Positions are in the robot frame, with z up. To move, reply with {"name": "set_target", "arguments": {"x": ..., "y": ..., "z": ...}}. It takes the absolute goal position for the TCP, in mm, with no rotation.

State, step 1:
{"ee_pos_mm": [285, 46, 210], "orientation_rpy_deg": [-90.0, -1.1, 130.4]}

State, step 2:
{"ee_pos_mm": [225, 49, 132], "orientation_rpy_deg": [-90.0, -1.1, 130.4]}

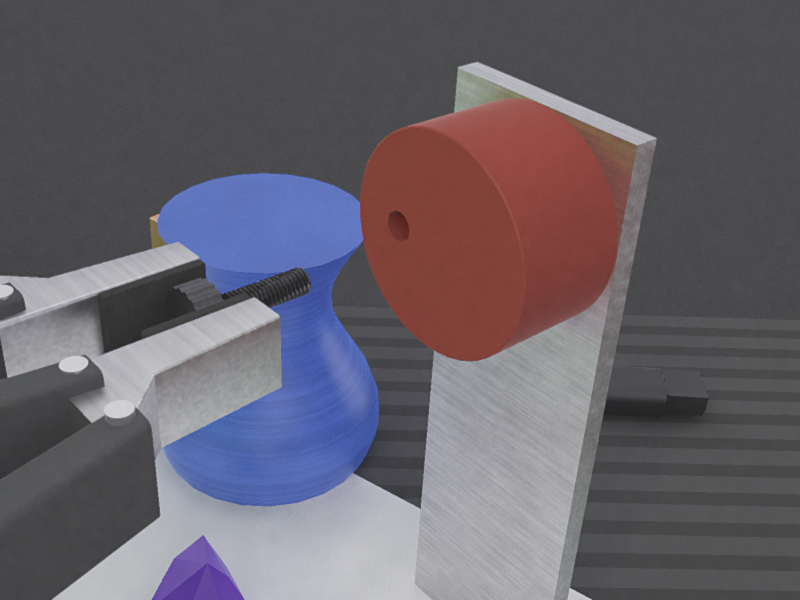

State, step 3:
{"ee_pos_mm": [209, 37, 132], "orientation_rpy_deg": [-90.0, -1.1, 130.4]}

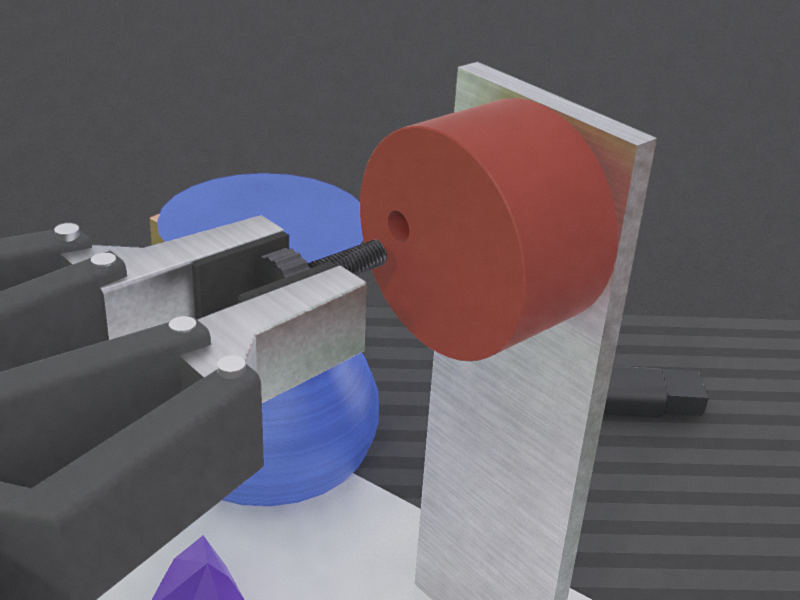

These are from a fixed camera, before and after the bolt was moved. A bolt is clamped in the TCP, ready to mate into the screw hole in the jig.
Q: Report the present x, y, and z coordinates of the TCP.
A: [209, 37, 132]
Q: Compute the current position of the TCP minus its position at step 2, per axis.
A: [-16, -12, 0]
